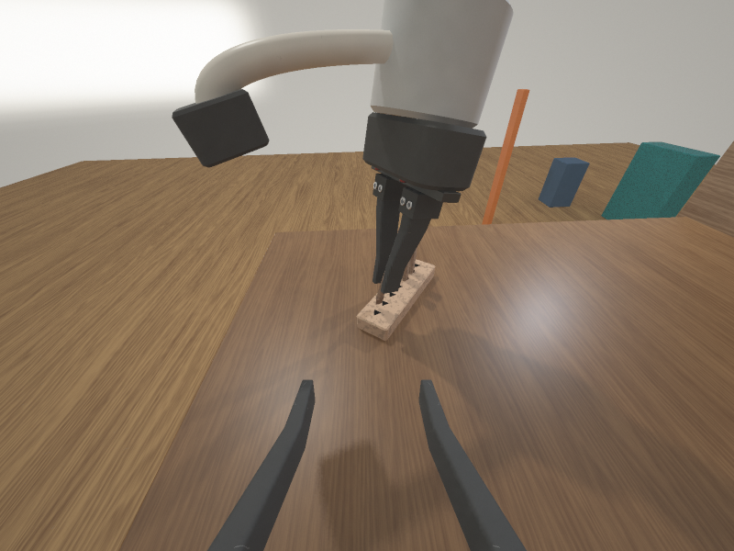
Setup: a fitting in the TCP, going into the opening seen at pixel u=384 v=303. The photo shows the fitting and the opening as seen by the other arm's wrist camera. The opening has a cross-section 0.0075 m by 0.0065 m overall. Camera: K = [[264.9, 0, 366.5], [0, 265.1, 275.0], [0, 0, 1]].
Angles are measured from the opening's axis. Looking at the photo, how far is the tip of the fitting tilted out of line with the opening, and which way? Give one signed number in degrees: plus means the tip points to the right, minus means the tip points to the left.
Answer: -13°

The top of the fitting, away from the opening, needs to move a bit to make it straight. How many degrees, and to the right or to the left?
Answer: 13° to the left

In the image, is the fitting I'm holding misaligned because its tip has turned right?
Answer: No

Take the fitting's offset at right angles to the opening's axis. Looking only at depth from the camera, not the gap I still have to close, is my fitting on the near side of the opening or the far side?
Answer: It's on the near side.

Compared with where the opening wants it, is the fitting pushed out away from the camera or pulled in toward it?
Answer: Pulled in

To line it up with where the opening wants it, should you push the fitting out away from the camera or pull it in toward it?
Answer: Push out

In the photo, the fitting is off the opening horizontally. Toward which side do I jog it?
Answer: The right side

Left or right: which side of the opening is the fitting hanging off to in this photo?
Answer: left

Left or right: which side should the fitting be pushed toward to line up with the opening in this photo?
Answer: right

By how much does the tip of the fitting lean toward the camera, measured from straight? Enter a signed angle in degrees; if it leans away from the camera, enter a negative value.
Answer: -9°
